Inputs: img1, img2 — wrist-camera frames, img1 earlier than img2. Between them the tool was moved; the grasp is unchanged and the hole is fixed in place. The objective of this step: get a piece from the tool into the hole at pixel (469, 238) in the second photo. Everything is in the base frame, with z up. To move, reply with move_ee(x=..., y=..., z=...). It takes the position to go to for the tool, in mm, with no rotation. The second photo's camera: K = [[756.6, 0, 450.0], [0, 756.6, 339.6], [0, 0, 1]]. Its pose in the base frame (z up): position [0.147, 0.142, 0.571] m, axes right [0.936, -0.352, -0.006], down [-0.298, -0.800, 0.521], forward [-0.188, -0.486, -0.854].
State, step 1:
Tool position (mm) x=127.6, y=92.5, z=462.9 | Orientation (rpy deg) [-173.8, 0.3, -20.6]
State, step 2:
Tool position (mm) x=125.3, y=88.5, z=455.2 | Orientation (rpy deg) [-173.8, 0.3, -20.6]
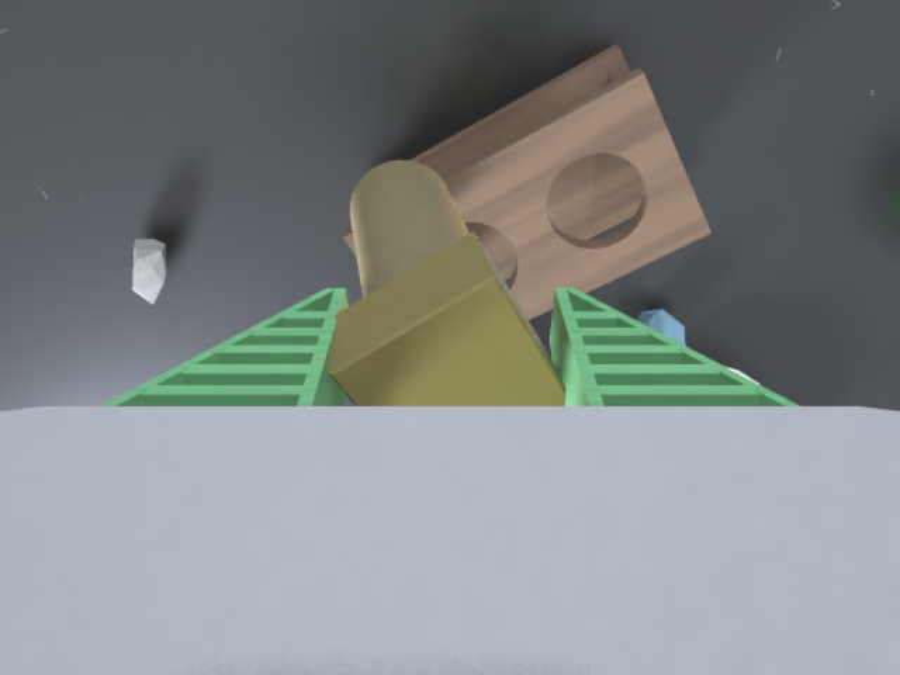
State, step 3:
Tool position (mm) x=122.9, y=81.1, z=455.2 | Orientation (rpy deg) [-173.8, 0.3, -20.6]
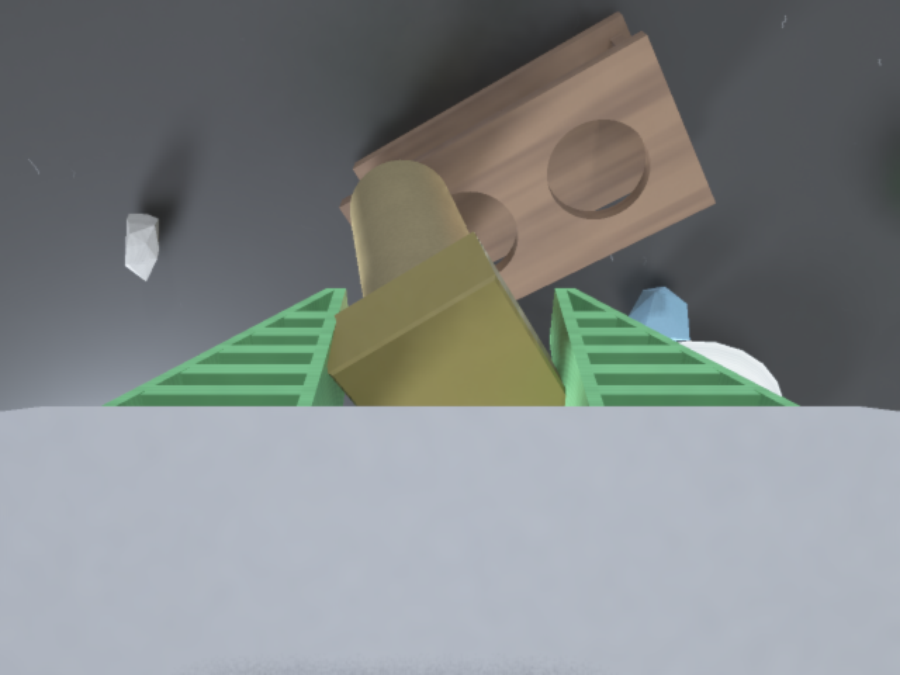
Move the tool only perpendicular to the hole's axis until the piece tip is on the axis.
move_ee(x=134.4, y=65.7, z=455.2)

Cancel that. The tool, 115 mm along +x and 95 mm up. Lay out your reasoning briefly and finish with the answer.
Now at x=122.9, y=81.1, z=455.2
Move by x=115.0, y=0.0, z=95.0
x: 122.9 + 115.0 = 237.9
y: 81.1 + 0.0 = 81.1
z: 455.2 + 95.0 = 550.2
Answer: move_ee(x=237.9, y=81.1, z=550.2)
